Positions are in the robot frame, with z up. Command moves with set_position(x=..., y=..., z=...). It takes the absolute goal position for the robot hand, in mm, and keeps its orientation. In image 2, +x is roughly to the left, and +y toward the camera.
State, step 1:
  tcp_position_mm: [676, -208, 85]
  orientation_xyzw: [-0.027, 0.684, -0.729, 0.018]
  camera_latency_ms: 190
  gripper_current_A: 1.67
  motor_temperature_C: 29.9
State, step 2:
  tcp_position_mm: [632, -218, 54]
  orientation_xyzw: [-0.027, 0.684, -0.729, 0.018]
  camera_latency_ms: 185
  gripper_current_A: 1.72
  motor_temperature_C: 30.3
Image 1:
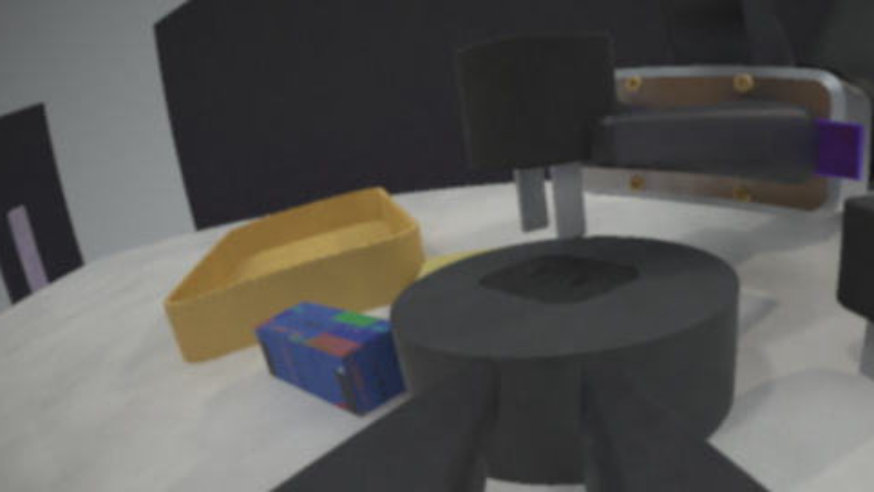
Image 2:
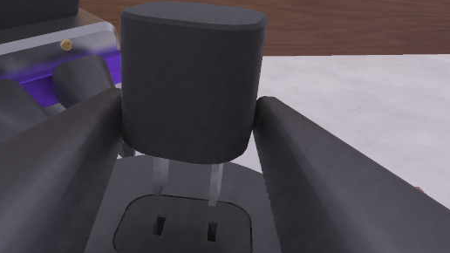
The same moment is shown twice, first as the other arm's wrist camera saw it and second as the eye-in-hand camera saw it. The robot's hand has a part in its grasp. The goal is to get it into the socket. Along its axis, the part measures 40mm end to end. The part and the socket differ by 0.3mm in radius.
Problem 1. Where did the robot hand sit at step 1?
[676, -208, 85]

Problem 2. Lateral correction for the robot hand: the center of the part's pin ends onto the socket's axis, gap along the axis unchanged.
set_position(x=632, y=-218, z=54)
